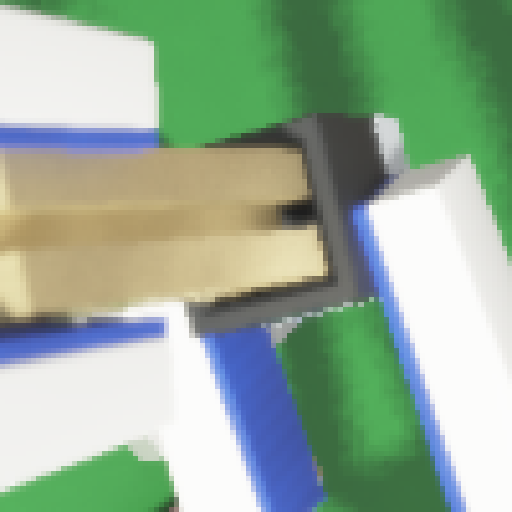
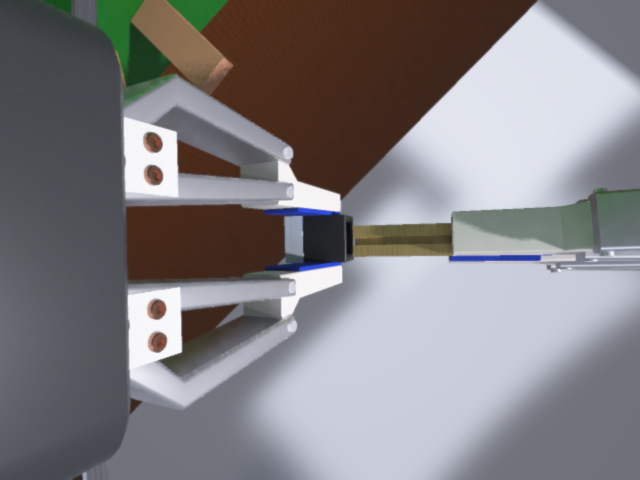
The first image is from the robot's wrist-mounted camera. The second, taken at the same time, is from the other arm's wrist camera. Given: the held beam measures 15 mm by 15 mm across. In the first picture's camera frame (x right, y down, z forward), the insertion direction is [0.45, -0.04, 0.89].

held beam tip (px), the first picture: [255, 225]
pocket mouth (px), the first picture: [251, 228]
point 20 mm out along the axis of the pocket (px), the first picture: [183, 232]
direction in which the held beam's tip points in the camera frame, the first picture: [0.45, -0.04, 0.89]
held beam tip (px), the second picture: [355, 241]
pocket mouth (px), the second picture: [349, 238]
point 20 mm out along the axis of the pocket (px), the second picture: [390, 237]
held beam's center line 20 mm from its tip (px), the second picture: [396, 240]
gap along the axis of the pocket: 2.9 mm
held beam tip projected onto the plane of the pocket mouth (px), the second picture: [349, 241]
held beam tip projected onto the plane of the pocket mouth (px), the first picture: [264, 224]

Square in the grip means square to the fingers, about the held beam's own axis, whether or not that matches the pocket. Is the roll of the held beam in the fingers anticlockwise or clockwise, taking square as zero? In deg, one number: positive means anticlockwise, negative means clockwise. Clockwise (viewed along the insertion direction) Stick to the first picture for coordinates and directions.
8

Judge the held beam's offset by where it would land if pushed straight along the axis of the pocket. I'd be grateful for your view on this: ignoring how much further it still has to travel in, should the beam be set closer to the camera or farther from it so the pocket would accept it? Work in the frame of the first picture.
farther

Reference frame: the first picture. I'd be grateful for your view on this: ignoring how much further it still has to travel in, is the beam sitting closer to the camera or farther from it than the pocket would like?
closer

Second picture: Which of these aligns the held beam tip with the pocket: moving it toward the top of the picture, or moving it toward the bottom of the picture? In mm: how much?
1.8 mm up

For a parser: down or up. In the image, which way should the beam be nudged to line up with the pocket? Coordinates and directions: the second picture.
up
